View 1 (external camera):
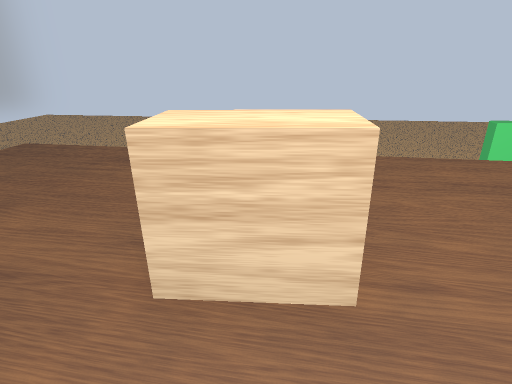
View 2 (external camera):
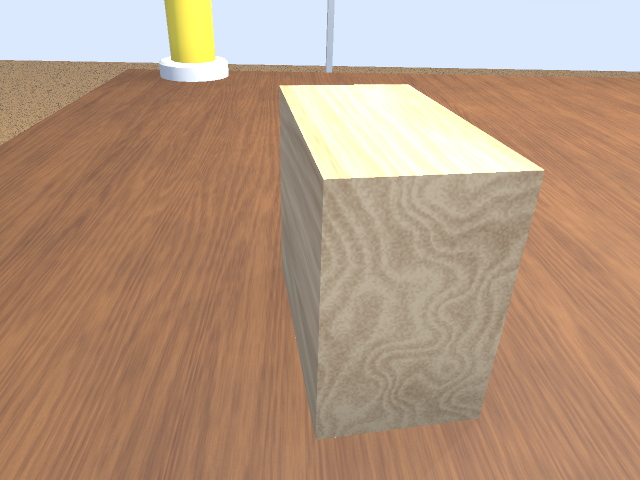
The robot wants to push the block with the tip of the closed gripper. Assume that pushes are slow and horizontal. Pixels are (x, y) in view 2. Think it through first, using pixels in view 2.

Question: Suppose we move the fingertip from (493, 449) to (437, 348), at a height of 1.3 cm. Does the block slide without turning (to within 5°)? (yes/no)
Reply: Center of mass: (368, 234)
Looking along the push, its line passes 1.9 cm right of the center of mass.
Pushing on the right turns it counterclockwise.
Answer: no
